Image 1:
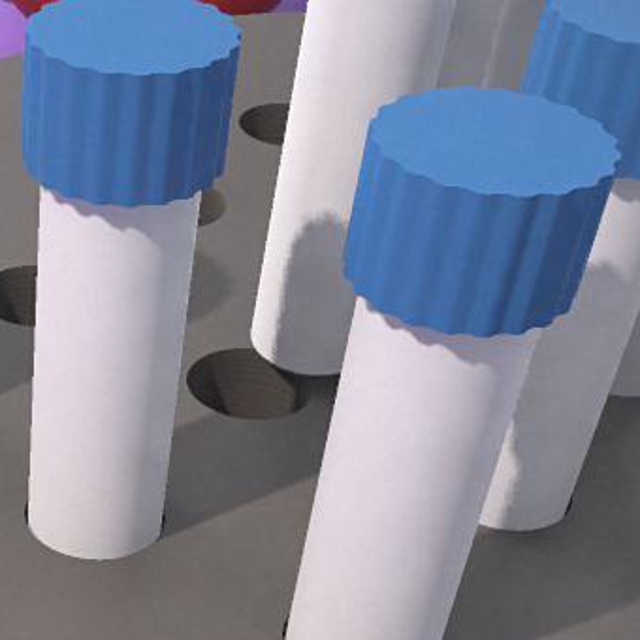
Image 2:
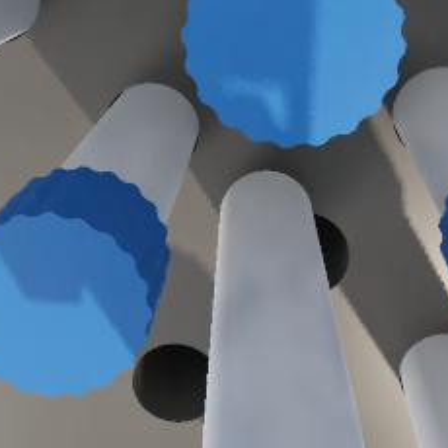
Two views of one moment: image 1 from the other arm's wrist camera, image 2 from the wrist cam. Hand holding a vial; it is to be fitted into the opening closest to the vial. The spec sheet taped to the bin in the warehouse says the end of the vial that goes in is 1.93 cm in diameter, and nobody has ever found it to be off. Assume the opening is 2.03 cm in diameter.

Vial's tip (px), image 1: (309, 344)
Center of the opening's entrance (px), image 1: (249, 383)
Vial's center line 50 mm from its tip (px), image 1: (373, 40)
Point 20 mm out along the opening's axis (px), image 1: (268, 270)
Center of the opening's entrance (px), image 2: (302, 255)
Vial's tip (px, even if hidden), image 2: (266, 211)
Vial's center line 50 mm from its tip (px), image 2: (276, 356)
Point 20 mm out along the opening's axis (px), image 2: (305, 305)
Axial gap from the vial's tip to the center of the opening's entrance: 2 mm
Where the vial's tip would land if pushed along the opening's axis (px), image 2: (266, 208)
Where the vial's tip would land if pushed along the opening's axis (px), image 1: (307, 354)
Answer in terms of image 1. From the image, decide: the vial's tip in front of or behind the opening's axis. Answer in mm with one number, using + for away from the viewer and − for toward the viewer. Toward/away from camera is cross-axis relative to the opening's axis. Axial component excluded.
+11
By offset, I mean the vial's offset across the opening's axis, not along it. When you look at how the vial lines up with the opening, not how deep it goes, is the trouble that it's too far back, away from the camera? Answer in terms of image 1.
Yes
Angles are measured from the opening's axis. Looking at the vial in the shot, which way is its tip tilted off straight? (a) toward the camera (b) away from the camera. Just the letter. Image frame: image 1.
b
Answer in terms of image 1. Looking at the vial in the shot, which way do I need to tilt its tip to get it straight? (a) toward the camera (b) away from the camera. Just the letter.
a
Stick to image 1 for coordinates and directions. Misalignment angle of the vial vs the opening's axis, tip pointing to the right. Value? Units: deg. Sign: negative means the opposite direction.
-1
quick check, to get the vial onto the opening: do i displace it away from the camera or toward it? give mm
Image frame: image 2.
away from the camera, 11 mm
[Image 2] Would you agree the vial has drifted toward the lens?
Yes
